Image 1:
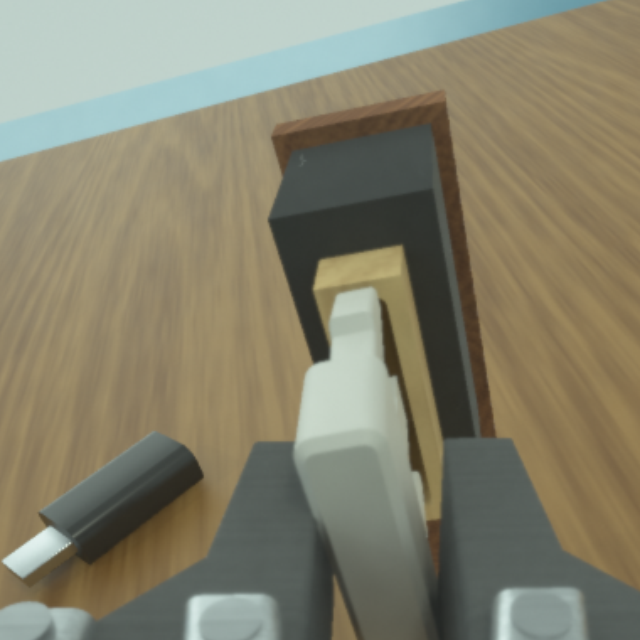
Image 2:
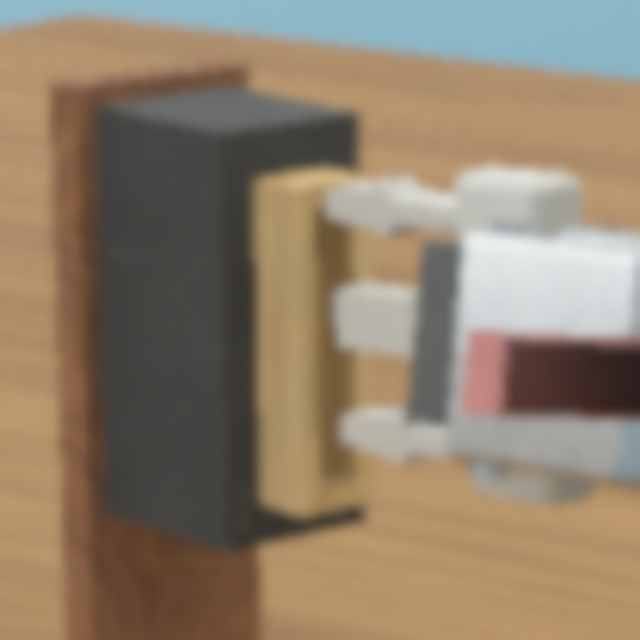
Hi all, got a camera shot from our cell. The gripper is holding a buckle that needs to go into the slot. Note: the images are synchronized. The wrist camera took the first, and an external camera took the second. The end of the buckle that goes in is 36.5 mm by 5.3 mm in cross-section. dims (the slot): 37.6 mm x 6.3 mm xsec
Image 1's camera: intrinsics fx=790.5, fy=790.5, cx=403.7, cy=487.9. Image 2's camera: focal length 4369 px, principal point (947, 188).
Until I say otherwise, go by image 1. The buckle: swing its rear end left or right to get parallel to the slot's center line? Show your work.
Leading end at (382, 400)
30 mm back along its center line: (385, 542)
If it were straight, that would be at (372, 557)
The difference has a component of 11.4 px right
At about 9.19 px/mm, that's 11.4 / 9.19 = 1.2 mm
Its rear end leans asin(1.2 / 30) = 2° that way, so its leading end points left
=> left

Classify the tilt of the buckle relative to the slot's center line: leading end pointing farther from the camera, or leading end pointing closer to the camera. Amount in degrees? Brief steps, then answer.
Leading end at (382, 400)
30 mm back along its center line: (385, 542)
If it were straight, that would be at (372, 557)
The difference has a component of 14.9 px closer to the camera
At about 6.43 px/mm, that's 14.9 / 6.43 = 2.3 mm
Its rear end leans asin(2.3 / 30) = 4° that way, so its leading end points farther from the camera
=> farther, 4 deg

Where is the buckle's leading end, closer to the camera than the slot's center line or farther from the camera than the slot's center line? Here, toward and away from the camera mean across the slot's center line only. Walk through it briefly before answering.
Image 1: leading end at (382, 400), slot at (390, 416)
Image 2: leading end at (349, 314), slot at (336, 347)
Let g be the gap along the axis, d the offset away from image 1's camera, and s the offset to the right in image 1
s ≈ -1.2 mm
In image 1 it looks -2.1 mm out along the axis: 0.59 g + 0.81 d + 0.01 s = -2.1
In image 2 it looks -4.4 mm across the axis (down is positive): 0.99 d - 0.11 s = -4.4
Solving: g = 2.7 mm, d = -4.6 mm
=> closer

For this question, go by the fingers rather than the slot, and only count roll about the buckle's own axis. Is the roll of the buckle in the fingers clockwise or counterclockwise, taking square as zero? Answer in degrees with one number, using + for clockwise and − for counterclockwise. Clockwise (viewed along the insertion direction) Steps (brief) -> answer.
Across its leading end, its midline runs from (364, 404) to (401, 397)
Square in the fingers, that would run from (363, 401) to (401, 400)
So it's rolled about 11° counterclockwise
=> -11
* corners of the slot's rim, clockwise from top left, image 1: (337, 304), (385, 296), (433, 507), (395, 512)
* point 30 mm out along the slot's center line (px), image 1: (383, 568)
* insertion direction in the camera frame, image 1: [0.02, -0.66, 0.75]
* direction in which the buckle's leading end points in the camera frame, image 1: [-0.03, -0.60, 0.80]
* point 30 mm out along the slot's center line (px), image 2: (489, 387)
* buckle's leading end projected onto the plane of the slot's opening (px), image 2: (335, 311)
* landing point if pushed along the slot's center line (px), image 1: (383, 389)
